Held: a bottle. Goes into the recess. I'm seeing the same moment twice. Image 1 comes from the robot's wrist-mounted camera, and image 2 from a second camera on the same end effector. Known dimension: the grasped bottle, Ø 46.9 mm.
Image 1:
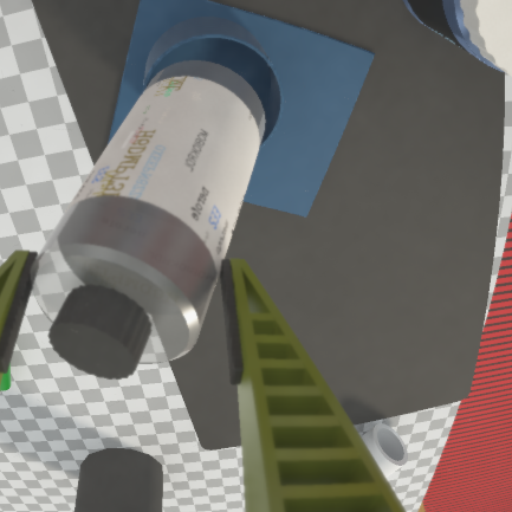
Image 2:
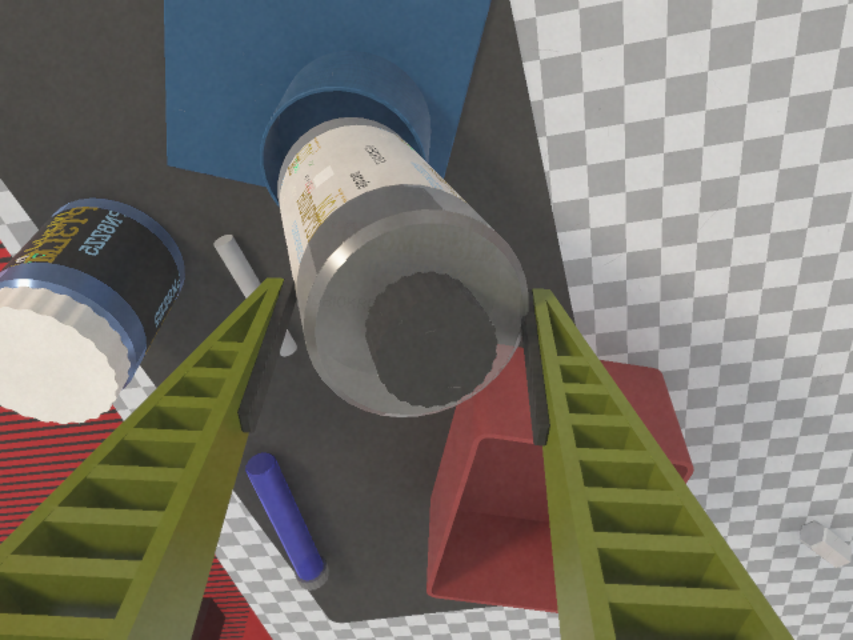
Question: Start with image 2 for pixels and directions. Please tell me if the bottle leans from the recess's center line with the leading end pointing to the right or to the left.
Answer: left
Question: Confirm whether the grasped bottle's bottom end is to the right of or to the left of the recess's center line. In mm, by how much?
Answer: right, 4.1 mm
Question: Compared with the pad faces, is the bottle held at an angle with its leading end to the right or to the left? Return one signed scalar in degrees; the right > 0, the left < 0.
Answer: -16
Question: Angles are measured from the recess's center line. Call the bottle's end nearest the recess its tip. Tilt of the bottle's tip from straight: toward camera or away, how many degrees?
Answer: Away, 16°
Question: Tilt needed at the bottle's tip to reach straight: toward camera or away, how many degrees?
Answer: Toward, 16°
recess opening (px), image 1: (213, 103)
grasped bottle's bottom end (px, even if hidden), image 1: (204, 113)
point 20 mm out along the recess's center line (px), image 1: (216, 122)
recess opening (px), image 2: (343, 170)
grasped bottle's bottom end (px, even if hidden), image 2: (350, 189)
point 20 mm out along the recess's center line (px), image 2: (334, 198)
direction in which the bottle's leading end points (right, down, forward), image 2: [-0.24, -0.44, 0.86]
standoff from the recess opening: 12.9 mm
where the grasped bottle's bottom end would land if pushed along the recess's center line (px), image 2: (355, 171)
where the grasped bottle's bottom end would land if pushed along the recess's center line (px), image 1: (202, 101)
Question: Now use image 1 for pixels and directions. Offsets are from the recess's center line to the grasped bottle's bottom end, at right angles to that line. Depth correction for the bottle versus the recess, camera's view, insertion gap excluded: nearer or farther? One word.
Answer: farther
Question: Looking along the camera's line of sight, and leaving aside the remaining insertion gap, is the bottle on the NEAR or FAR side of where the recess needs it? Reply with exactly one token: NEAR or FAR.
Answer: NEAR
